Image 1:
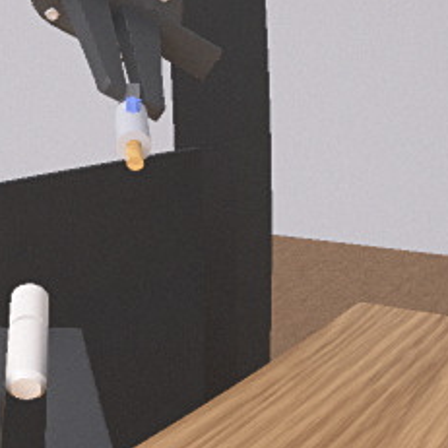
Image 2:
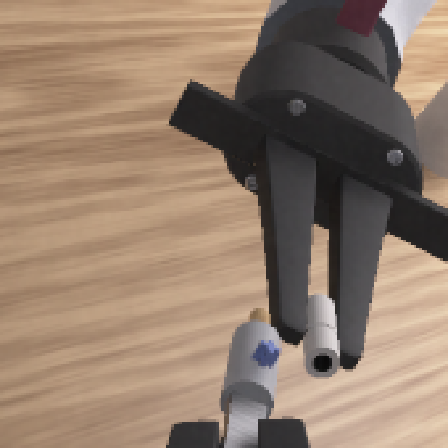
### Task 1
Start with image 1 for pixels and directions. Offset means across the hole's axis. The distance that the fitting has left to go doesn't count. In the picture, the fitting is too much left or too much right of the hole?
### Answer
Too much right
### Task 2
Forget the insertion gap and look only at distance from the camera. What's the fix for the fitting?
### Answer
Move it away from the camera.
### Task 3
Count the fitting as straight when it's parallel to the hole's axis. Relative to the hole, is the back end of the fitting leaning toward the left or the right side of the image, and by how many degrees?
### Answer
Toward the right side, 3 degrees
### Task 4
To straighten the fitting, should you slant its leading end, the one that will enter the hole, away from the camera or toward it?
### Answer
away
